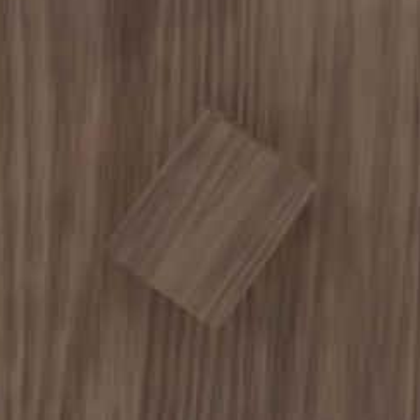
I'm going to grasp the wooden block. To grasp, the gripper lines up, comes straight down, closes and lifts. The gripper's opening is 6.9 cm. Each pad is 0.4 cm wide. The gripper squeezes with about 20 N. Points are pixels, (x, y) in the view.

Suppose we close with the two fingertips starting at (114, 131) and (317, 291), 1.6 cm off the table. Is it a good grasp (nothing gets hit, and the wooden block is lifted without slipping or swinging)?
Yes.
